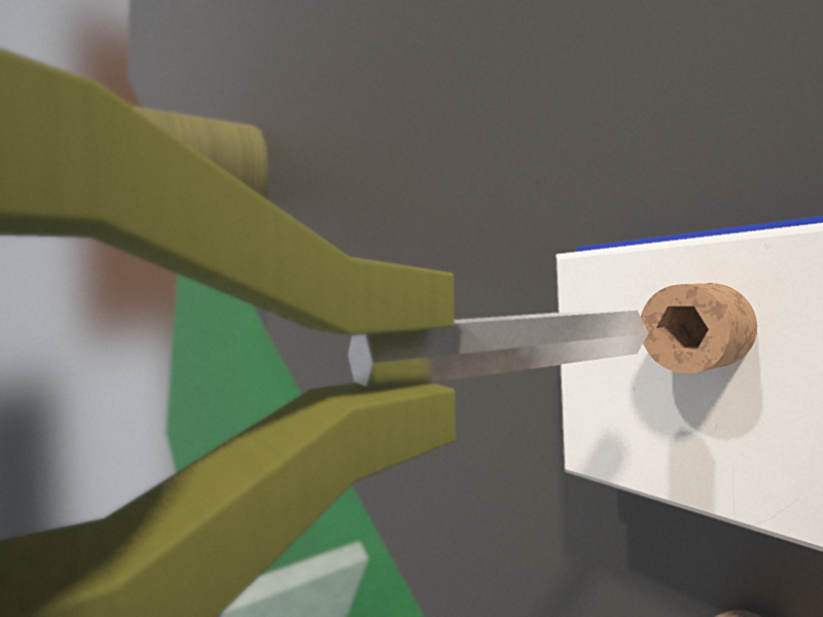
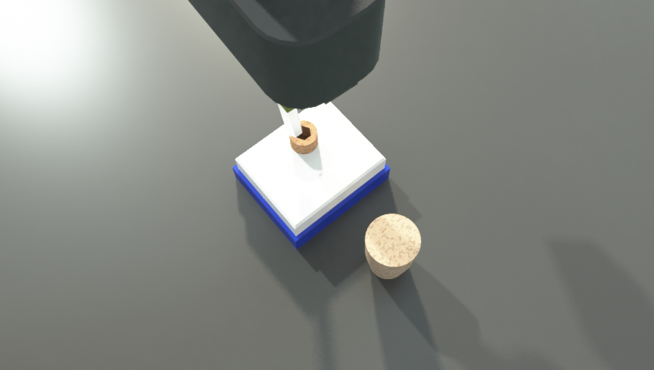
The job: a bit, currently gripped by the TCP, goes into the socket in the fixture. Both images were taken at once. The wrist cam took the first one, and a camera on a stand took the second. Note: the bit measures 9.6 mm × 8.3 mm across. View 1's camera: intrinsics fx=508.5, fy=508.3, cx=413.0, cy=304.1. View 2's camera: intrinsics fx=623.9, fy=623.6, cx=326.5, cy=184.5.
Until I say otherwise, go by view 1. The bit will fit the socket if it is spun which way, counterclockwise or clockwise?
counterclockwise
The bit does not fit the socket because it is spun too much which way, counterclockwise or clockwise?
clockwise
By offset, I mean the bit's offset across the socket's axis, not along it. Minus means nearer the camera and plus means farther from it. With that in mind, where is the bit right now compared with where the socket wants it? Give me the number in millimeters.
+5.4 mm
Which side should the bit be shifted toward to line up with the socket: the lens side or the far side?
the lens side
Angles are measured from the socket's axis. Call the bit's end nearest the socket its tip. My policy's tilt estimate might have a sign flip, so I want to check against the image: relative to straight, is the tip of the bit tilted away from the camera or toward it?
The tip is tilted toward the camera.
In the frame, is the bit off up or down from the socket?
up
